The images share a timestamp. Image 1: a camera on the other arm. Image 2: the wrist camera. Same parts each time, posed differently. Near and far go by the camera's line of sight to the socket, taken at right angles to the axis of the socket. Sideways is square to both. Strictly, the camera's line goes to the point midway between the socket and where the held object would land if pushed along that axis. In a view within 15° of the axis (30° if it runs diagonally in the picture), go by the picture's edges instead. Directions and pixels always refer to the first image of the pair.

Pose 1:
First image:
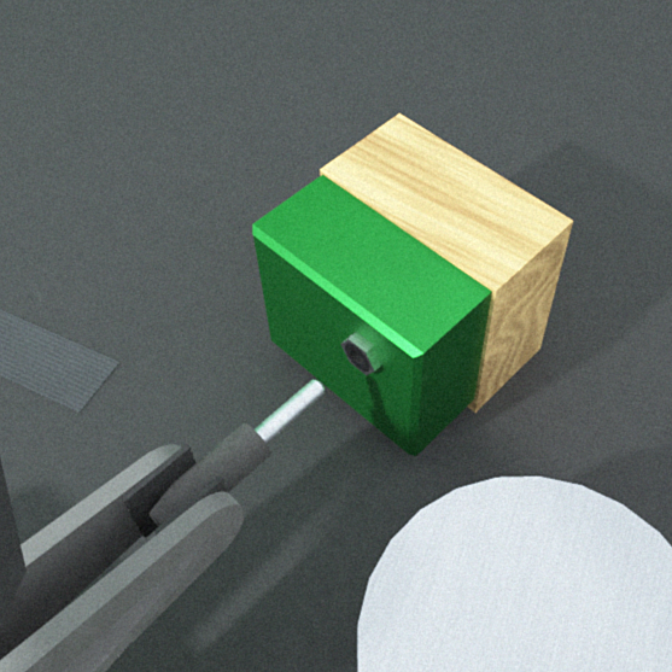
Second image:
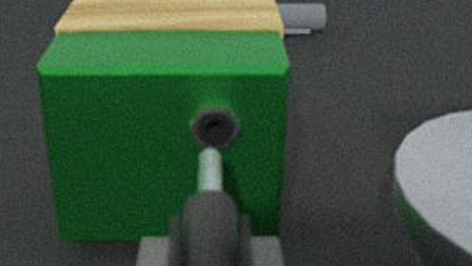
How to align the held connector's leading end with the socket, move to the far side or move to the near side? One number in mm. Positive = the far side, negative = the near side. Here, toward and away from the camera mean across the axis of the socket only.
-0.9

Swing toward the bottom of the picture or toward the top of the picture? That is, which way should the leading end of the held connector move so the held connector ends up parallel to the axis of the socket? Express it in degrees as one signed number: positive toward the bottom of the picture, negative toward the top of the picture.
0

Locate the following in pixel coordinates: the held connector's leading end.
(320, 385)

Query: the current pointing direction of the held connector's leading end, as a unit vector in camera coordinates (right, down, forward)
[0.68, -0.58, 0.45]

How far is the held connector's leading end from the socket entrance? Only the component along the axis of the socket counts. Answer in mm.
10.3 mm

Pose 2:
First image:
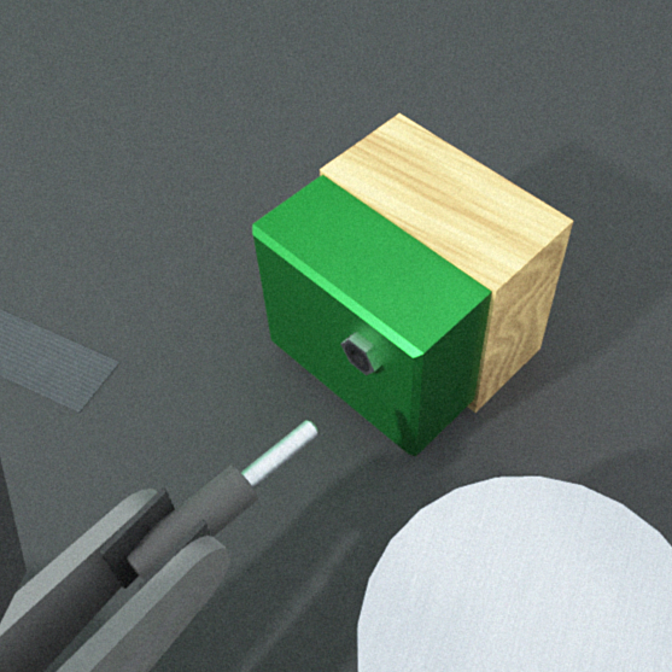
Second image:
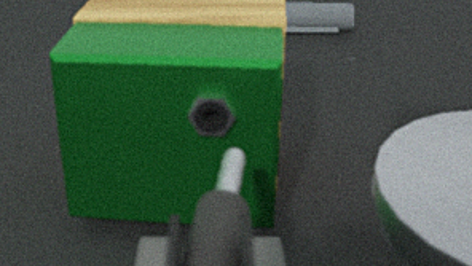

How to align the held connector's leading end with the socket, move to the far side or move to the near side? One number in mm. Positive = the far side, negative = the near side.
4.2

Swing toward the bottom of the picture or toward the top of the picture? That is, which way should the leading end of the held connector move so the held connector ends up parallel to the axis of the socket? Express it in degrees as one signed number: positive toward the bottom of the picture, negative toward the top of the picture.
-2

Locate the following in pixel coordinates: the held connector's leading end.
(313, 426)

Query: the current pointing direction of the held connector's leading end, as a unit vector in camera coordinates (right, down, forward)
[0.72, -0.55, 0.43]

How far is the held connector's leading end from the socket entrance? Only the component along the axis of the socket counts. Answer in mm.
19.0 mm

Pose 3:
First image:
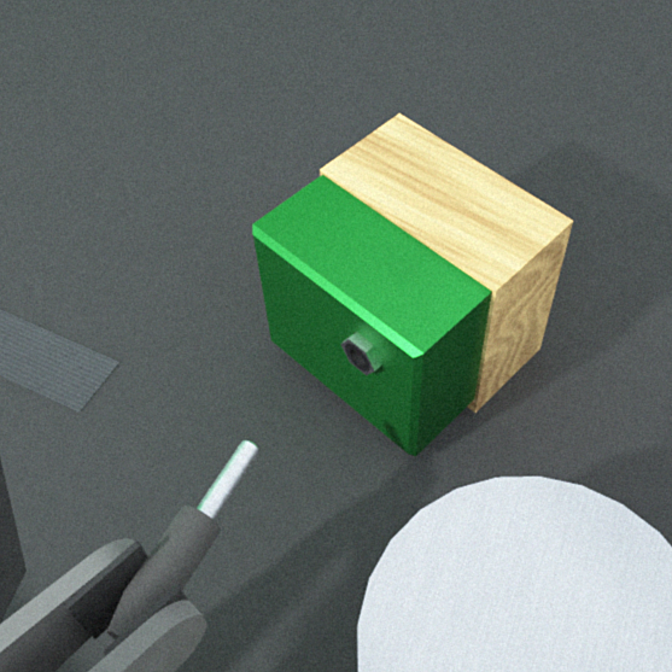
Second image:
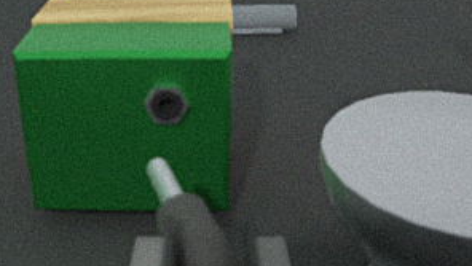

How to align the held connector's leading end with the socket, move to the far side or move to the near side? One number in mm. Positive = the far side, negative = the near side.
1.2

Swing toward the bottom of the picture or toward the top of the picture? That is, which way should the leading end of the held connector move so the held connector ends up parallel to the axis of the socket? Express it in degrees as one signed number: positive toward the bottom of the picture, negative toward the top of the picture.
15

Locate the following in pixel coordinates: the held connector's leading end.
(251, 444)

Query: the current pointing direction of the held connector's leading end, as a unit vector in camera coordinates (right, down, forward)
[0.43, -0.69, 0.58]

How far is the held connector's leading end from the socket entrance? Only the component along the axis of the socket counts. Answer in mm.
30.3 mm

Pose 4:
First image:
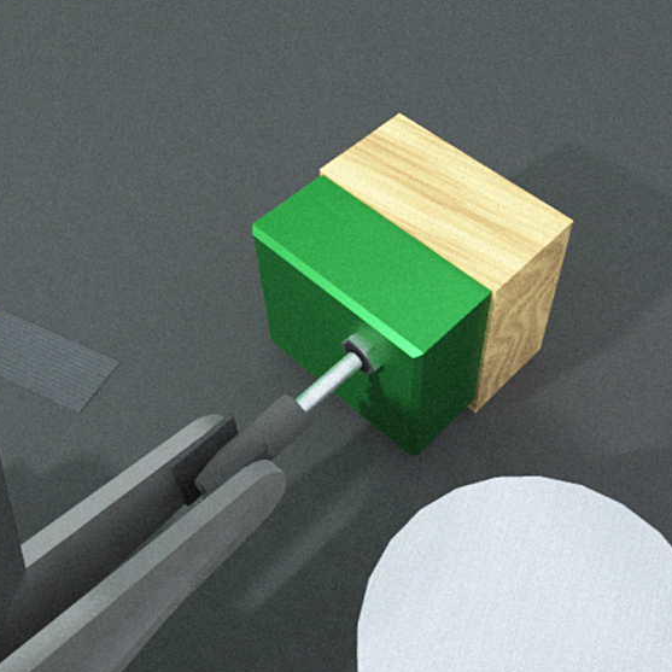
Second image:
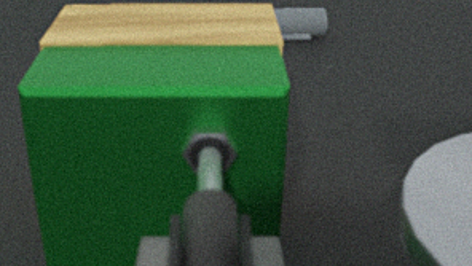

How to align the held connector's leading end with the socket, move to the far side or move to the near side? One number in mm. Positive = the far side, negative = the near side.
0.0

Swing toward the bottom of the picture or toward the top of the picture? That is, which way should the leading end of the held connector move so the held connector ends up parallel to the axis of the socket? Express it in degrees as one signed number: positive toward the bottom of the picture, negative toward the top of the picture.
0

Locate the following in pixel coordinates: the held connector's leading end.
(357, 358)

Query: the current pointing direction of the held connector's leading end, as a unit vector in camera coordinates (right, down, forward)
[0.68, -0.58, 0.44]

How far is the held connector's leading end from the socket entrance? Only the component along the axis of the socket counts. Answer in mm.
0.2 mm

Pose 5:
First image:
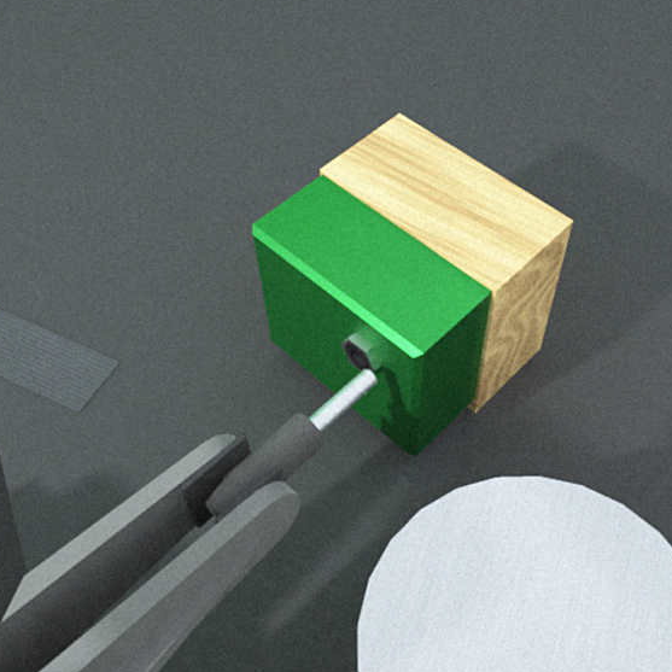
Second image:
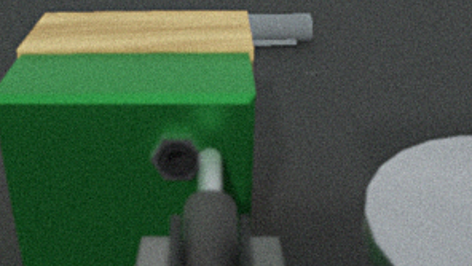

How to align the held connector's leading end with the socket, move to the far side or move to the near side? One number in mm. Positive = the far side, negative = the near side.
4.4

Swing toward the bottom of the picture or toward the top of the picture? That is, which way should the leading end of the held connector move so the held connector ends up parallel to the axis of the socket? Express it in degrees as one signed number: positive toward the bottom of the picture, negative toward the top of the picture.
0

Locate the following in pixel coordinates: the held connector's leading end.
(371, 375)

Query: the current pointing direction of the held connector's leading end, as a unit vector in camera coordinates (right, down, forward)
[0.68, -0.58, 0.45]

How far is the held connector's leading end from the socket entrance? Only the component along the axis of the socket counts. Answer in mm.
2.0 mm
